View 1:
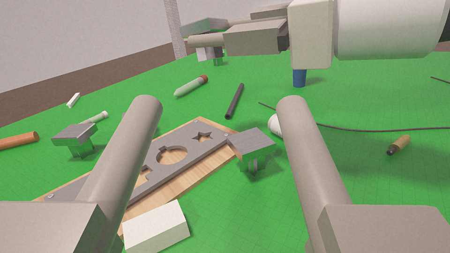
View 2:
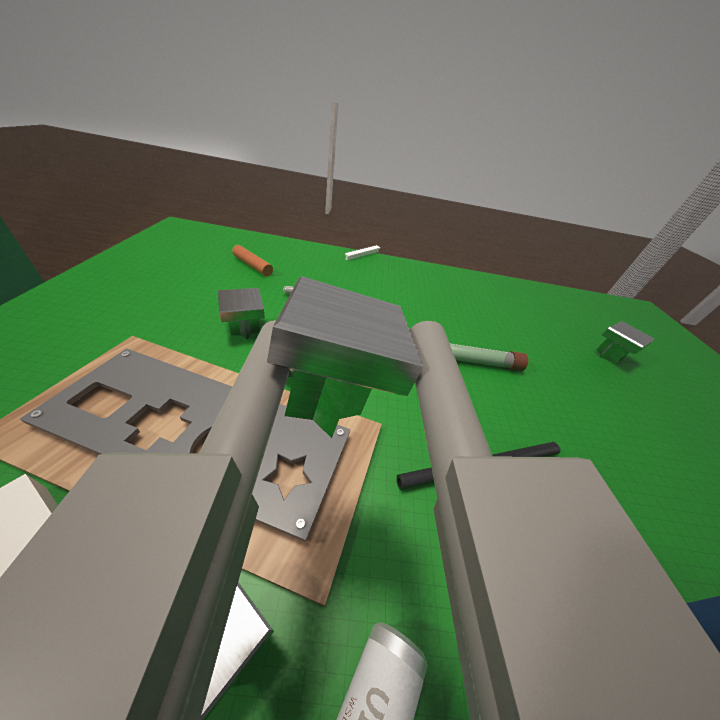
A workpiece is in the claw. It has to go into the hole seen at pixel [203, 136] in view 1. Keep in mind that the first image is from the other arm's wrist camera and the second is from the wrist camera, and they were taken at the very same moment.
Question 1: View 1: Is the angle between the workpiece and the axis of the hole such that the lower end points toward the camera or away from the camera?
toward
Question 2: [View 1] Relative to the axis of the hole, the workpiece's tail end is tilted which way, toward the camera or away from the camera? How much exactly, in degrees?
away, 14°
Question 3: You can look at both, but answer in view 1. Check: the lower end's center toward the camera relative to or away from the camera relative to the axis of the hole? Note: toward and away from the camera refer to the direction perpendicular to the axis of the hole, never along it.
away
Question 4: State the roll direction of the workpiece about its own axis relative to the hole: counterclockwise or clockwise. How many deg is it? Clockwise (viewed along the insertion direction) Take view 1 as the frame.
counterclockwise, 17°
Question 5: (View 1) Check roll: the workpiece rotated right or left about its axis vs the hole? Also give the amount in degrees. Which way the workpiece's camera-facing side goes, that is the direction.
right, 17°
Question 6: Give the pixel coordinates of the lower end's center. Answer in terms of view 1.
(211, 59)
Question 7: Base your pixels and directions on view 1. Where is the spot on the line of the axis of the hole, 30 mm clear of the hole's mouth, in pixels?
(198, 114)
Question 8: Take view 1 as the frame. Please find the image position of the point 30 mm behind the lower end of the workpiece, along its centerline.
(204, 28)
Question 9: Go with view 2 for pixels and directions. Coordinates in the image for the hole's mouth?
(288, 473)
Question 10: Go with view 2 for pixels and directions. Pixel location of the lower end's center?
(322, 406)
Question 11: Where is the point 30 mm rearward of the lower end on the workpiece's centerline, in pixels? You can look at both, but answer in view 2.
(347, 329)
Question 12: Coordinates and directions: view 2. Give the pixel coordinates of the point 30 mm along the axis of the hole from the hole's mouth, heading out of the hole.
(287, 446)
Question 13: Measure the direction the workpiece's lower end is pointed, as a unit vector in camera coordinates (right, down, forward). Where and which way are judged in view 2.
[-0.31, 0.80, 0.51]
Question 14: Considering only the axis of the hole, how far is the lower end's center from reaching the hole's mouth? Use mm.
87.3 mm
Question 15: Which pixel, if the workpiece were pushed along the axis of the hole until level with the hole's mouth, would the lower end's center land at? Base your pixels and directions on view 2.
(313, 503)
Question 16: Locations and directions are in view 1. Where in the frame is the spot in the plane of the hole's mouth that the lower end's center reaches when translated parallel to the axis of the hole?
(221, 131)
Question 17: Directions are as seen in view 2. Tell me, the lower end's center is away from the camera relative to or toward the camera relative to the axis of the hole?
toward
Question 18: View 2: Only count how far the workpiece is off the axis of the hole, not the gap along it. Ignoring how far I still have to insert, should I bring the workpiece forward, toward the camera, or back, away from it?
I should bring it back.
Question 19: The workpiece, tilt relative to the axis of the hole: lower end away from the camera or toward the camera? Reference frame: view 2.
toward
